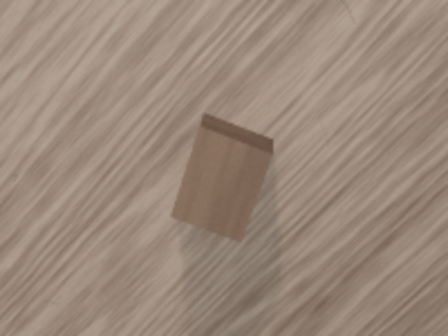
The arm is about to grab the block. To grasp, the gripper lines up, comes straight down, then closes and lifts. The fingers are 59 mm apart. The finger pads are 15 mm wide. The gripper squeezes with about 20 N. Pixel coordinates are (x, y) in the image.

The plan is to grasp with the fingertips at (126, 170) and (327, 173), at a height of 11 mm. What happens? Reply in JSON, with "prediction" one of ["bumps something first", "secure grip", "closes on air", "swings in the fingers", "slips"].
{"prediction": "secure grip"}
